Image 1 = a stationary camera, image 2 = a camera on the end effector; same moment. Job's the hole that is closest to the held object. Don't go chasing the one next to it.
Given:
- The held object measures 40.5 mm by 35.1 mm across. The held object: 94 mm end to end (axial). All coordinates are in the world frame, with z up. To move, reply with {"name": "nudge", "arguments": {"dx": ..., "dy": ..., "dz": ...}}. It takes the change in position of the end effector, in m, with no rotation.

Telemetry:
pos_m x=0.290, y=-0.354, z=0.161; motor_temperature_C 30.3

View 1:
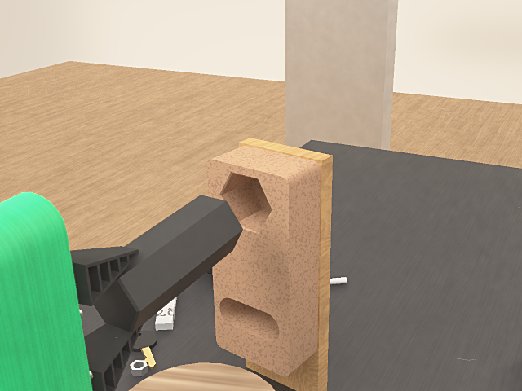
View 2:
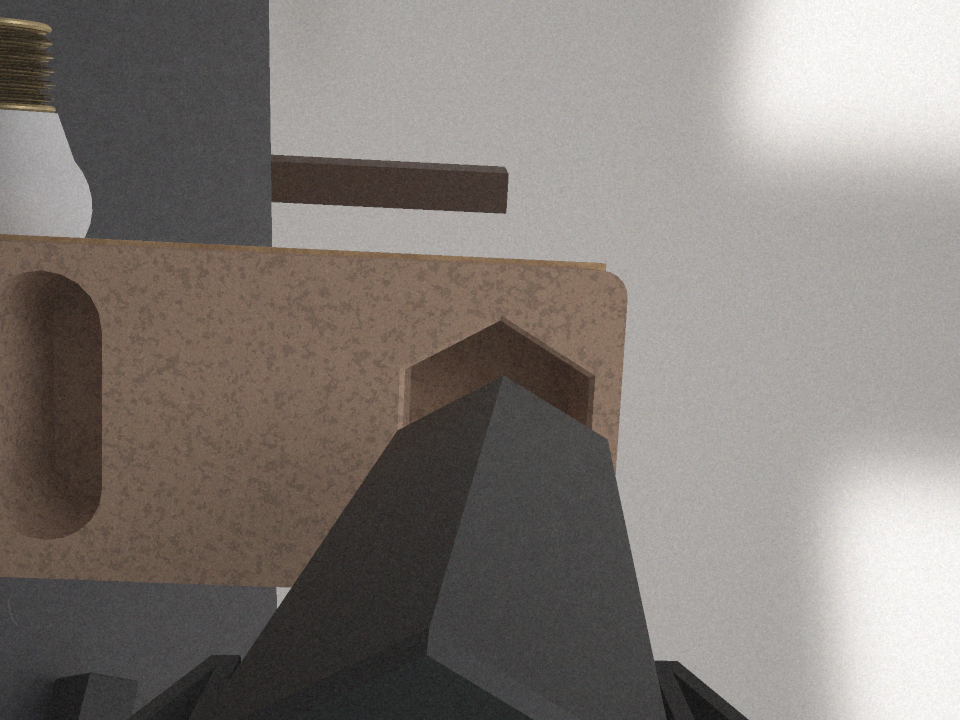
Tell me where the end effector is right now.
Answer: x=0.290, y=-0.354, z=0.161

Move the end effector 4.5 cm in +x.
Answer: {"name": "nudge", "arguments": {"dx": 0.045, "dy": 0.000, "dz": 0.000}}
